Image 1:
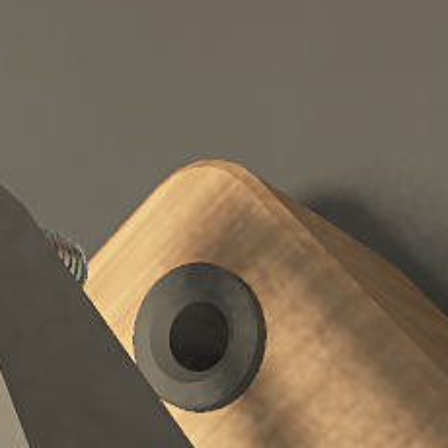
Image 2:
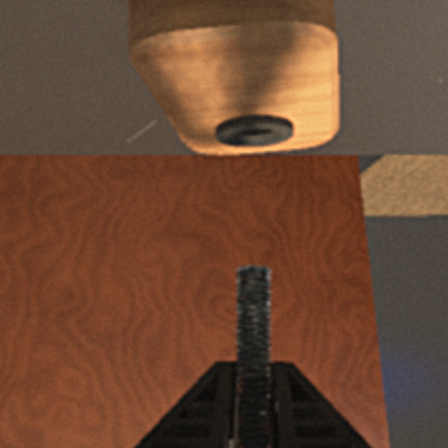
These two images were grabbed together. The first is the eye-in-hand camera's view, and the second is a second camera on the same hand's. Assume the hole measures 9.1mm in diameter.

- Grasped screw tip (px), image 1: [59, 272]
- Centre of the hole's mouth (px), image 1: [190, 332]
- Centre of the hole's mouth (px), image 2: [255, 137]
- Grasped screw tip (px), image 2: [253, 269]
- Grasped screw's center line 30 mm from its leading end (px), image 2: [253, 415]
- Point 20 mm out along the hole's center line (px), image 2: [260, 220]
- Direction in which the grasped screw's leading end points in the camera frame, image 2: [0.01, -0.87, 0.49]
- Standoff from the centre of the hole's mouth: 31.6 mm
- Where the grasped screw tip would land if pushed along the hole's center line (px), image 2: [245, 132]
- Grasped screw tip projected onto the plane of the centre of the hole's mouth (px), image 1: [217, 346]
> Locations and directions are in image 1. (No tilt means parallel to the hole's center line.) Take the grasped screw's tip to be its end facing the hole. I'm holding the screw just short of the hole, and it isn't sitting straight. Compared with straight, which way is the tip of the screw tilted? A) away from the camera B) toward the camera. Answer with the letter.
A
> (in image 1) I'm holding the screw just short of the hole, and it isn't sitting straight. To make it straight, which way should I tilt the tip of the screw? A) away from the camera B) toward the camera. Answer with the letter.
B
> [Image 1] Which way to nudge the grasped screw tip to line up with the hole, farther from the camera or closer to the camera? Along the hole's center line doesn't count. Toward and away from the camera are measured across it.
Farther
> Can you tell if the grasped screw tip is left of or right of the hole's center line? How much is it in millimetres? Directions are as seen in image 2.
Left, 2.1 mm
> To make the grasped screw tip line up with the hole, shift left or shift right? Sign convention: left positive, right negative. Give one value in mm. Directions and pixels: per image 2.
-2.1
